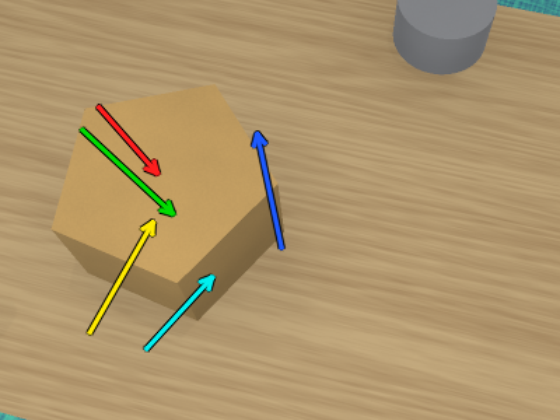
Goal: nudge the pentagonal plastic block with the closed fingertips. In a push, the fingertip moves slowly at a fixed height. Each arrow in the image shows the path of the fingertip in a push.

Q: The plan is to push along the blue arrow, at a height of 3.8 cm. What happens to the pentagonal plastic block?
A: It slides, and turns counterclockwise by about 35° (seen from above).
